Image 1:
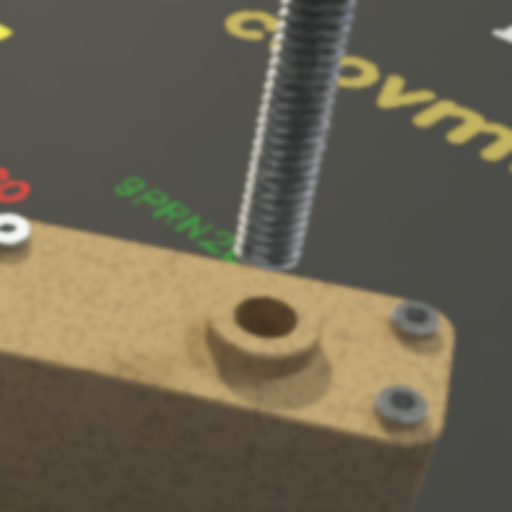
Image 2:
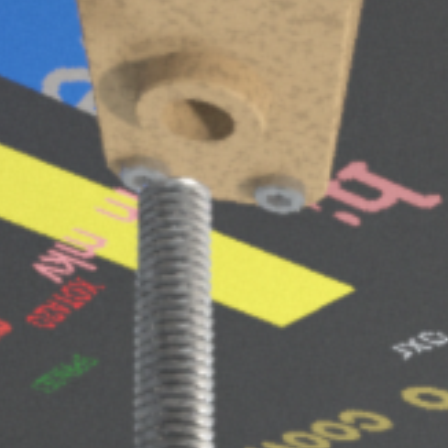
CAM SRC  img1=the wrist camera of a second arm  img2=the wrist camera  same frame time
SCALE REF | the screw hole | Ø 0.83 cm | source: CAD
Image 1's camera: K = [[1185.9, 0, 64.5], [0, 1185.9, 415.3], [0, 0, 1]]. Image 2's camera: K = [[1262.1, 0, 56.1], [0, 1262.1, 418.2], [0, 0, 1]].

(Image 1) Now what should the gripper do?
Tilt the held screw's rear end 11 deg toward the viewer, pivoting on its tip. Shift the held screw 0.13 cm to the right and 0.06 cm away from the viewer. Then push it straight in.
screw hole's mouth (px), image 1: (265, 317)
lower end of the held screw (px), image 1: (266, 256)
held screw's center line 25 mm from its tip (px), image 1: (308, 53)
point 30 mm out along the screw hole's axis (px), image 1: (306, 109)
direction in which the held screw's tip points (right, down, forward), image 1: [-0.09, 0.82, 0.57]
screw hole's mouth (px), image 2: (197, 121)
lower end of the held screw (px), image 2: (173, 193)
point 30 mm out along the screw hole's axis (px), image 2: (141, 372)
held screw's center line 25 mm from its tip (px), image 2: (173, 415)
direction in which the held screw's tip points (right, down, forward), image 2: [0.03, -0.95, 0.32]
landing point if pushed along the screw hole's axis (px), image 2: (191, 114)
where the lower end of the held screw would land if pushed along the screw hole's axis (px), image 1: (254, 318)

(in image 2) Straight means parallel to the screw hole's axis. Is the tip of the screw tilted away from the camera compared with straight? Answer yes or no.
yes

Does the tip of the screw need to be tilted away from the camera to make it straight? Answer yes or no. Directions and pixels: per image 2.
no

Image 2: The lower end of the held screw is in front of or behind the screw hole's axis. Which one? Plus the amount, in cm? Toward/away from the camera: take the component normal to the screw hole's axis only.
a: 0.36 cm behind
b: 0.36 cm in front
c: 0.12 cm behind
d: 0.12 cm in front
d

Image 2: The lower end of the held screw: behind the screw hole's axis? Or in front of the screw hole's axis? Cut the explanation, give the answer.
in front
